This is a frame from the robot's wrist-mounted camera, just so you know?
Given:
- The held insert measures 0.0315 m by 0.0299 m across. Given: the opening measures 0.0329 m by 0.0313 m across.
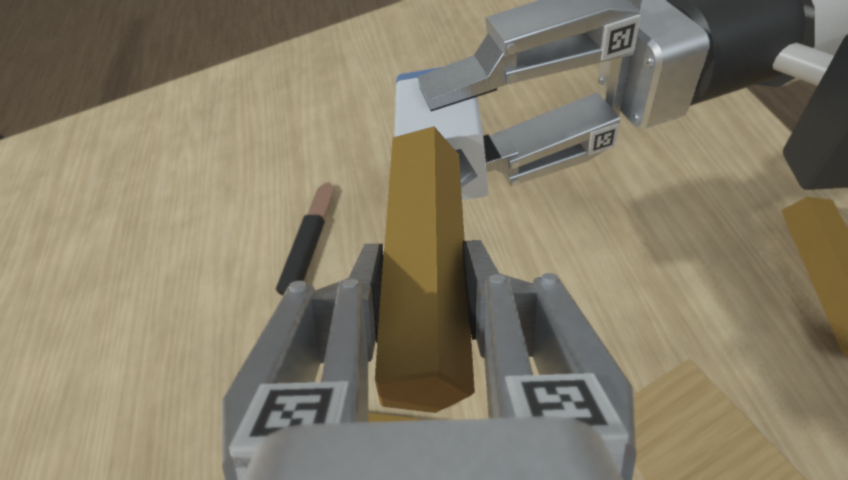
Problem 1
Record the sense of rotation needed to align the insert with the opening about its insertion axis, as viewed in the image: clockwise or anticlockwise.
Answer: clockwise

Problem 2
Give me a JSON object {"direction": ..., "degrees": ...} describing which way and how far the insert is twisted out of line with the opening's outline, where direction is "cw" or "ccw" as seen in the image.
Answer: {"direction": "ccw", "degrees": 8}

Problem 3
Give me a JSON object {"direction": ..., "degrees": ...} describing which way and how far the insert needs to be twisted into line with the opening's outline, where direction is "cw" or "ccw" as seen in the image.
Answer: {"direction": "cw", "degrees": 8}

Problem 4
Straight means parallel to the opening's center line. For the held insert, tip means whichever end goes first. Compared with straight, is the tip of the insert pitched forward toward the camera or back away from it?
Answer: The tip is pitched back away from the camera.

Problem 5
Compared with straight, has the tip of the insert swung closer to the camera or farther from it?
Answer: farther

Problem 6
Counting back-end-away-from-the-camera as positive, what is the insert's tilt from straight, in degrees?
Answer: -3 degrees

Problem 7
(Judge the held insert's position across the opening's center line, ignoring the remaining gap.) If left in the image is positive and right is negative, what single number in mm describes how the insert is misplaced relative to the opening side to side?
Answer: +10 mm

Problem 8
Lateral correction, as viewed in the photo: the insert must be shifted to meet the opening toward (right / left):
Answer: Right

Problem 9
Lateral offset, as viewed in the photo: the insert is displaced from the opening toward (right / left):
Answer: Left

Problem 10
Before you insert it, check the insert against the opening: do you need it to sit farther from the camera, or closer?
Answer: Farther
